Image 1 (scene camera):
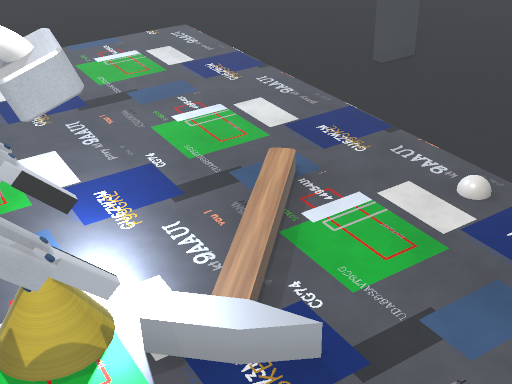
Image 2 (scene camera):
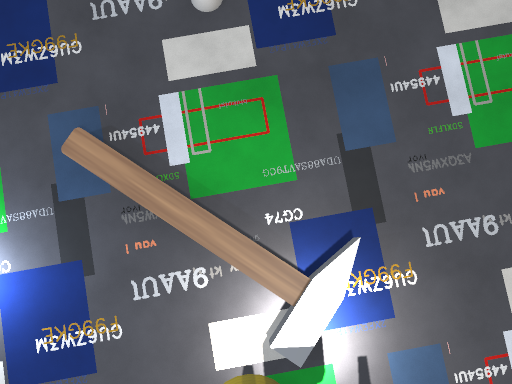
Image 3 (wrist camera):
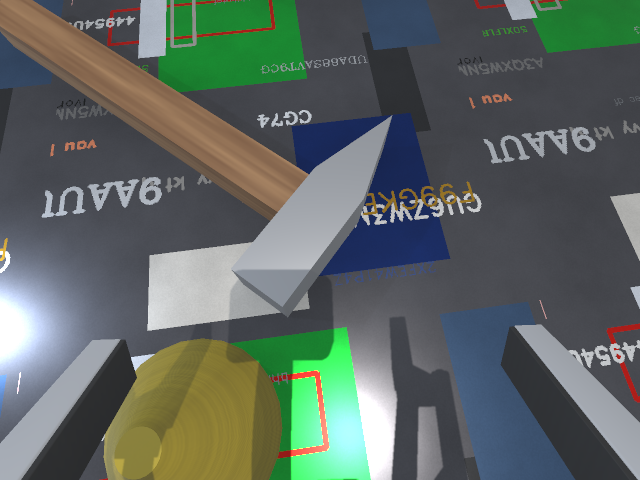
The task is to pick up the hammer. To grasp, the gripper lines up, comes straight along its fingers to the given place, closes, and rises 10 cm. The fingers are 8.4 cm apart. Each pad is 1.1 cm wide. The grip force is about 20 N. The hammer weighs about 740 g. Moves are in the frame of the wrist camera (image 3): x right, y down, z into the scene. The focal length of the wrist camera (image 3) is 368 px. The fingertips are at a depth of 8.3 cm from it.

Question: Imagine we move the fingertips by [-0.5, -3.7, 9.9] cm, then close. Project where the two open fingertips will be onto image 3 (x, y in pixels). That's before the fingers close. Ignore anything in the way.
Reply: [223, 219] and [393, 213]

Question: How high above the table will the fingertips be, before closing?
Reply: 2.8 cm

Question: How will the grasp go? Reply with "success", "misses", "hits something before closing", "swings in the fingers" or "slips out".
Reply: slips out
